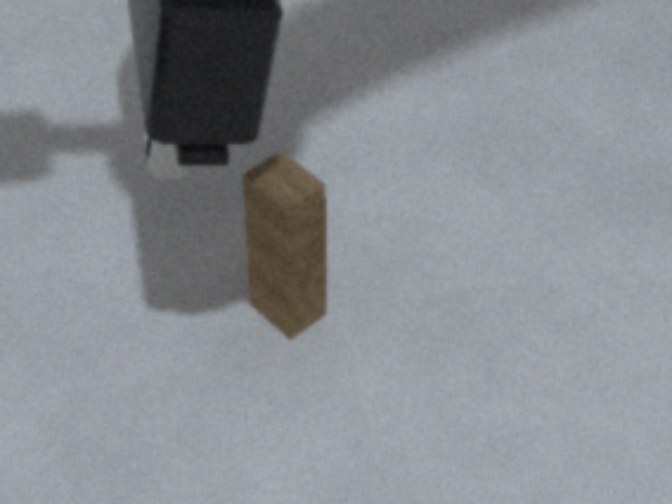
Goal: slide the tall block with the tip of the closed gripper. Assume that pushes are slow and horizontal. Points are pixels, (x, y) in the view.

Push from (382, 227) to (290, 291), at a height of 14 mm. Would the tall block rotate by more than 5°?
Yes
